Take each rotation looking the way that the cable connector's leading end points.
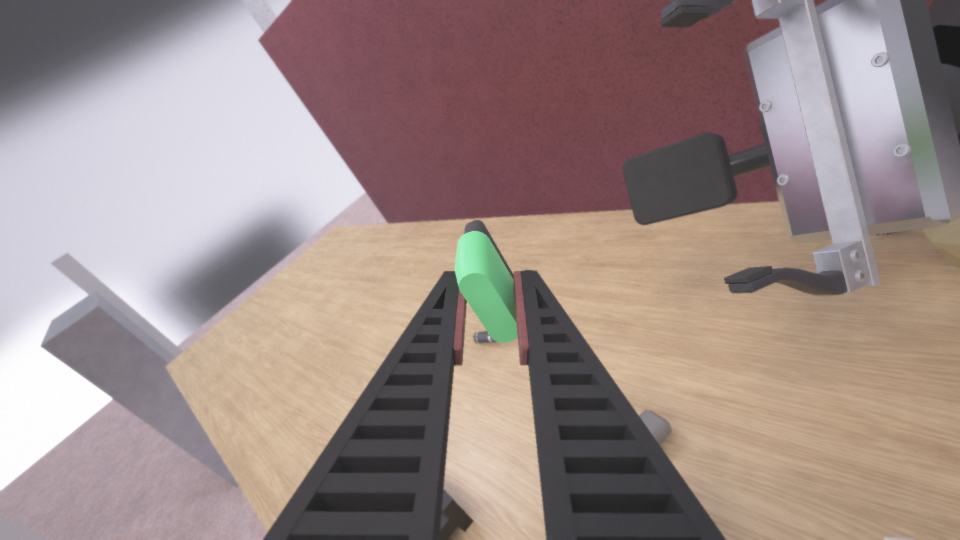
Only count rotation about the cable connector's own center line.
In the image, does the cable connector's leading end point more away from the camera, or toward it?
away

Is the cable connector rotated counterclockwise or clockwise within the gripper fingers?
counterclockwise
